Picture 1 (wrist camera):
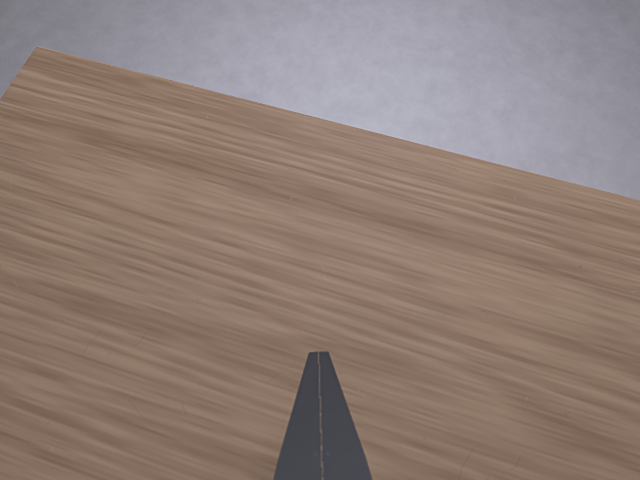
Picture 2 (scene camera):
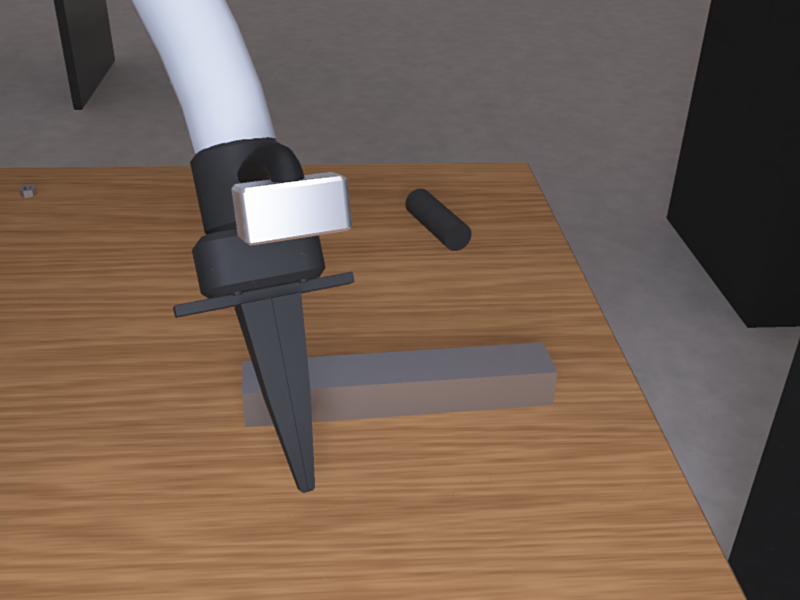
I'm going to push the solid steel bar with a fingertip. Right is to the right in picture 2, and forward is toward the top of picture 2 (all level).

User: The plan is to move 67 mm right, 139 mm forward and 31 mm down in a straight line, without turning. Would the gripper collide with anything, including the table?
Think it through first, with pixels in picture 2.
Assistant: Path of the gripper's tip: (307, 491) to (427, 377)
Height above the table: 22 mm to -9 mm
After 73 mm, a finger hits the solid steel bar at (371, 384).
Answer: Yes.
